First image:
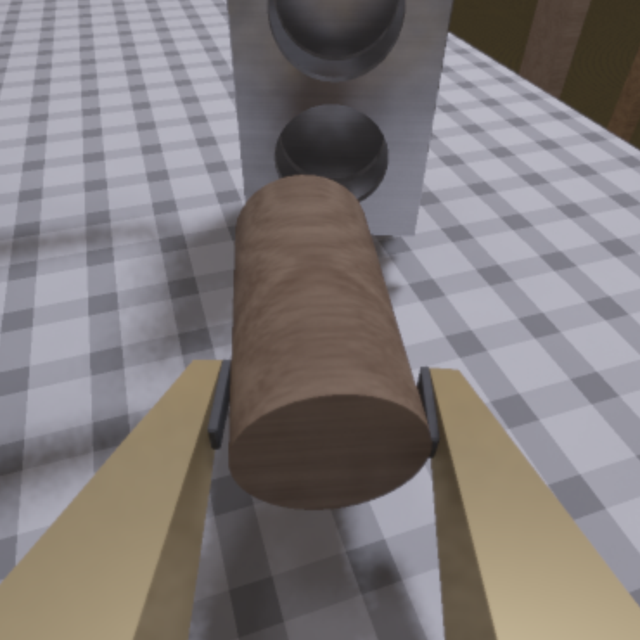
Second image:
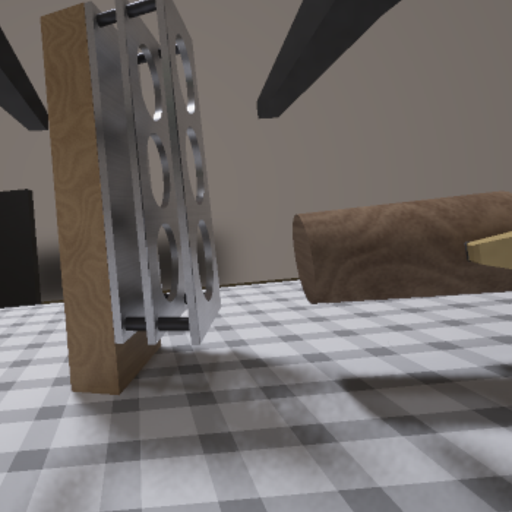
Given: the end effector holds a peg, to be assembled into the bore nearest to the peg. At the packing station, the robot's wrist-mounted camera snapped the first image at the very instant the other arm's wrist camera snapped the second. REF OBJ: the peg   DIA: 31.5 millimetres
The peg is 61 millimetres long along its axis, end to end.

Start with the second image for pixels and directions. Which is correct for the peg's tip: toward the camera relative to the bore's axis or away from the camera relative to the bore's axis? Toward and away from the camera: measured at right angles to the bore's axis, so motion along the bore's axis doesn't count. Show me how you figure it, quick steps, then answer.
The second image: tip at [302, 258], bore at [205, 259]
The first image: tip at [301, 235], bore at [331, 160]
Let g be the gap along the axis, d the offset away from the second image's camera, and s the offset downward in the second image
s ≈ 1.4 mm
In the second image it looks 33.8 mm out along the axis: 0.98 g + 0.18 d = 33.8
In the first image it looks -6.4 mm across the axis (right is positive): 0.99 d - 0.11 s = -6.4
Solving: g = 35.6 mm, d = -6.3 mm
Final answer: Toward
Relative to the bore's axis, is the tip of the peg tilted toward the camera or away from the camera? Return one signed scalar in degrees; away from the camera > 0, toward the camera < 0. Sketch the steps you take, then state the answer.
If it were straight, the peg would be seen about 93° from end-on
It's seen about 100° from end-on
Its rear end leans 100 - 93 = 7° away from the camera, so its tip points toward the camera
Final answer: -7
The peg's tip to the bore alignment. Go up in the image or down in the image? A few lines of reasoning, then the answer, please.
Tip at [302, 258], bore at [205, 259]
Gap along the axis ≈ 35.6 mm
Pushed straight in, it lands at [203, 263]
Its miss has a component of 3.7 px down in the image
Scale that way ≈ 2.56 px/mm
Offset = 3.7 / 2.56 = 1.4 mm
Final answer: Up
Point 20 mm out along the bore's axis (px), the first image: [329, 198]
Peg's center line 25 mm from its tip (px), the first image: [310, 304]
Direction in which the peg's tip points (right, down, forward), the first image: [-0.09, -0.67, 0.74]
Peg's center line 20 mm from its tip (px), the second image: [365, 252]
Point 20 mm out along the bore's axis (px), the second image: [257, 256]
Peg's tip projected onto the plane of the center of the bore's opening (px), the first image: [308, 162]
